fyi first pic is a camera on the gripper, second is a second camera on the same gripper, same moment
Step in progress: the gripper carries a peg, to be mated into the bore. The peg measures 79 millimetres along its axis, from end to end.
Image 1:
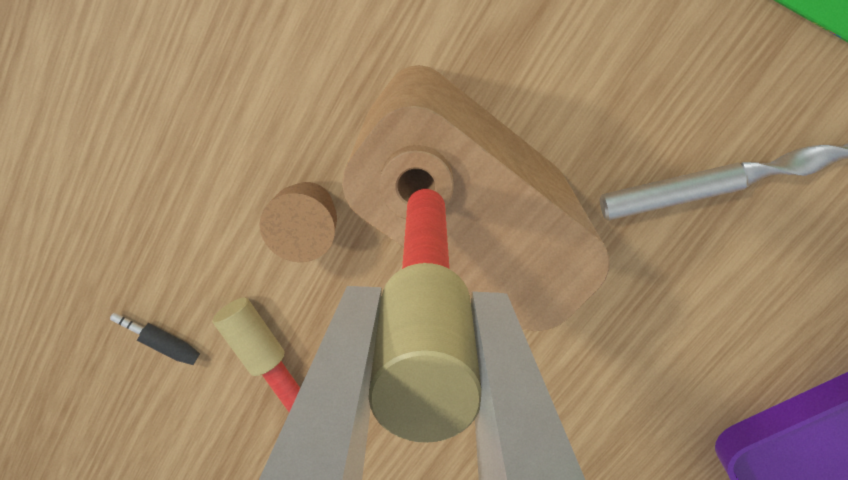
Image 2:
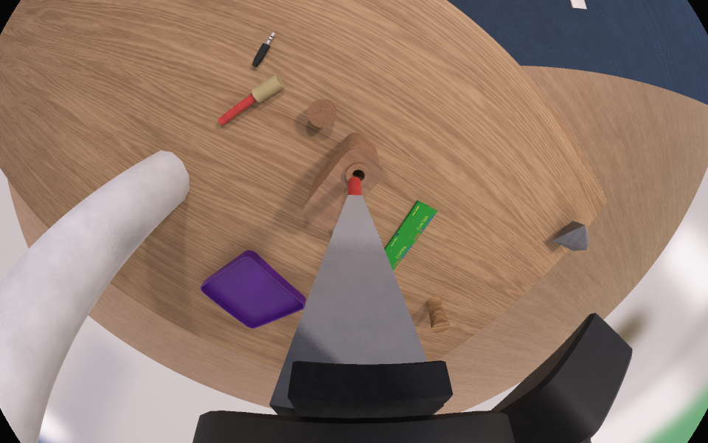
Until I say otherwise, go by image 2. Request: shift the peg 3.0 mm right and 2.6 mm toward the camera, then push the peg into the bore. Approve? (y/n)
Yes. It's already straight, so go ahead.
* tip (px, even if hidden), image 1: (426, 205)
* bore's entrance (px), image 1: (416, 187)
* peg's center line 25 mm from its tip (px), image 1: (425, 246)
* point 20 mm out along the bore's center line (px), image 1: (414, 215)
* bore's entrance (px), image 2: (358, 176)
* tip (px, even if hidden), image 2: (354, 182)
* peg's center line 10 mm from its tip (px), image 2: (354, 187)
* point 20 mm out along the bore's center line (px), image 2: (358, 186)
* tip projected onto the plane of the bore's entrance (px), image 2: (354, 179)
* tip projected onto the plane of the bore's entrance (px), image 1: (426, 197)
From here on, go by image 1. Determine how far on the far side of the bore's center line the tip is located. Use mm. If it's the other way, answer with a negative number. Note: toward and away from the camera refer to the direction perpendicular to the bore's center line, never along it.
2.8
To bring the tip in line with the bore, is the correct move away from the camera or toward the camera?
toward
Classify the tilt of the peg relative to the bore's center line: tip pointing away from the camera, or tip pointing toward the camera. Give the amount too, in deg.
0.0 deg
